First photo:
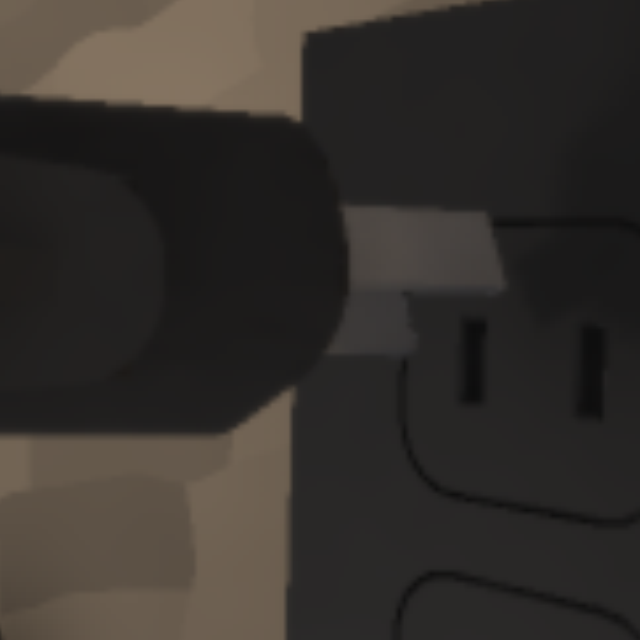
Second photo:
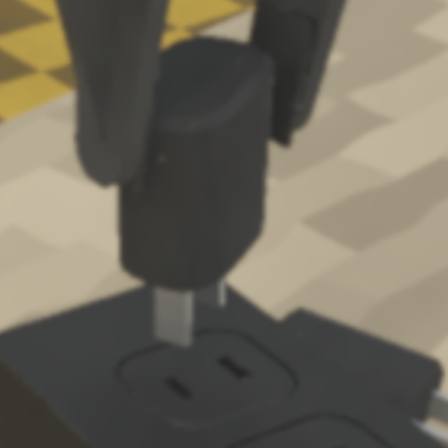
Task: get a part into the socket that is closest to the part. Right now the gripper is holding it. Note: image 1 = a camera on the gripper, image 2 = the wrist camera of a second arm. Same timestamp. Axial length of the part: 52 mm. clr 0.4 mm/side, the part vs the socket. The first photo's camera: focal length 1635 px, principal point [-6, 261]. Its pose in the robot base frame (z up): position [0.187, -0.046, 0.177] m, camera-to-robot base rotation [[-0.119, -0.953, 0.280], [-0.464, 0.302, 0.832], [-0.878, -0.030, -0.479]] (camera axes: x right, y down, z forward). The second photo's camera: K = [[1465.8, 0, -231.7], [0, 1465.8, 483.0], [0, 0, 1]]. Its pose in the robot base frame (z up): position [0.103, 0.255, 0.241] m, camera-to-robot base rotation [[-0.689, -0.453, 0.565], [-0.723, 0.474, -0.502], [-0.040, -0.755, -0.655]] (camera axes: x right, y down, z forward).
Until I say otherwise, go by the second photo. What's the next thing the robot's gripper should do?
Tilt the part's rear end 7° to the right and 6° further from the camera, pivoting on its tip. Twist it 25° clockwise, as seen from its rear end. Shift the part 4.6 mm to the right and 4.3 mm nearer to the camera. Then slide it straight in.

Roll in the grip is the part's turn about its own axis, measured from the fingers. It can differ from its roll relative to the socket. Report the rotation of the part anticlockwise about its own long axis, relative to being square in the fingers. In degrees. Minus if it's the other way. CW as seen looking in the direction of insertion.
+25

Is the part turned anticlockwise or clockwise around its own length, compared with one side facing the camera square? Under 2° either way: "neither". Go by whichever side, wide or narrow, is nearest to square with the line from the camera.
Clockwise
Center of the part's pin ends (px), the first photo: [449, 287]
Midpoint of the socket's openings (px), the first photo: [527, 365]
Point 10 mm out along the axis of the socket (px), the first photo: [437, 365]
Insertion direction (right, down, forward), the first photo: [0.88, 0.03, 0.48]
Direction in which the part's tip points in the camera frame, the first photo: [0.94, 0.04, 0.33]
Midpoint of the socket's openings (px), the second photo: [206, 375]
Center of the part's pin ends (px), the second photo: [189, 321]
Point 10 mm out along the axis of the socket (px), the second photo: [214, 331]
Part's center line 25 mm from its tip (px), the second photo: [191, 210]
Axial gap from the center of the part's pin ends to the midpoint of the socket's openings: 8.6 mm
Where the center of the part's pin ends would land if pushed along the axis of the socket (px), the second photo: [183, 359]
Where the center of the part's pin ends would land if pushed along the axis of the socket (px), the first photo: [526, 289]

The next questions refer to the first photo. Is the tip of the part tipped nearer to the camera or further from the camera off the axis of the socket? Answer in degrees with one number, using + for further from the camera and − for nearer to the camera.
-9

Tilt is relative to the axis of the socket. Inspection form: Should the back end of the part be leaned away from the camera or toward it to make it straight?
The back end should be leaned 9° toward the camera.
